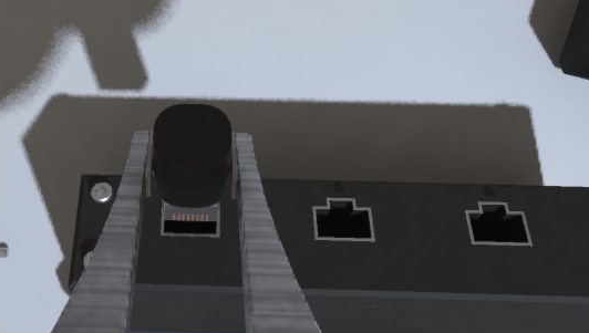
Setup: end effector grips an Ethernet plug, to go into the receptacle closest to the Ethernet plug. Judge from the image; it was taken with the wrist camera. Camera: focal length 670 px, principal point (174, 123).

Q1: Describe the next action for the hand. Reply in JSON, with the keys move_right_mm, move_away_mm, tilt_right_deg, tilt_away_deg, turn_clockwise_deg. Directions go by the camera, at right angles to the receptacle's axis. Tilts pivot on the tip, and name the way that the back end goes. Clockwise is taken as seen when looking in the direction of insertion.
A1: {"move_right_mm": 0.0, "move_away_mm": 0.0, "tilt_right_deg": 0, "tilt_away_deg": 2, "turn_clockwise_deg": 0}

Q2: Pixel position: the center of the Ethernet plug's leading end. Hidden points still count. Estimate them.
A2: (190, 206)

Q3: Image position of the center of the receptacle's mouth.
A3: (190, 219)

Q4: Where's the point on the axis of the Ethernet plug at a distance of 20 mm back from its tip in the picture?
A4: (191, 167)

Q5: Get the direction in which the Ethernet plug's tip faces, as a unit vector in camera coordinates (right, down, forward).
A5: [0.01, 0.49, 0.87]

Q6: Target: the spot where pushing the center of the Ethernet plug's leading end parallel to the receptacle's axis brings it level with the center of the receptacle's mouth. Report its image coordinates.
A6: (190, 219)
